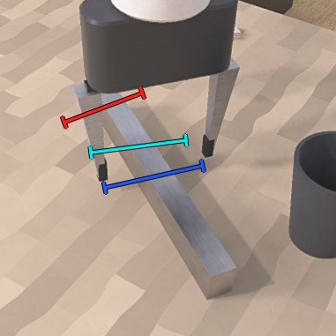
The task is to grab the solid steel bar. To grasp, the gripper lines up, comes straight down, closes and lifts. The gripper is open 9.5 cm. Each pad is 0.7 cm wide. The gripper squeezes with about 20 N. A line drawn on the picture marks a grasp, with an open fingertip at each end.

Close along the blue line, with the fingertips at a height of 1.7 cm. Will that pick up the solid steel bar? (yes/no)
yes
